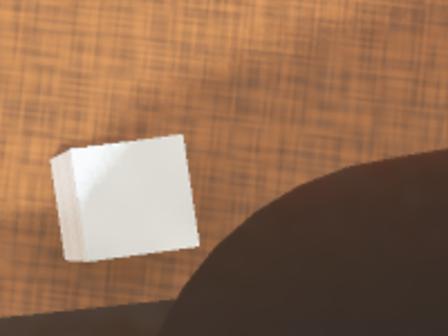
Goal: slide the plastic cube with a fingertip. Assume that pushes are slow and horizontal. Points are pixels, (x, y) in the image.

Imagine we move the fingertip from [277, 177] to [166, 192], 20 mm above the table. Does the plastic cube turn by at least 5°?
No.
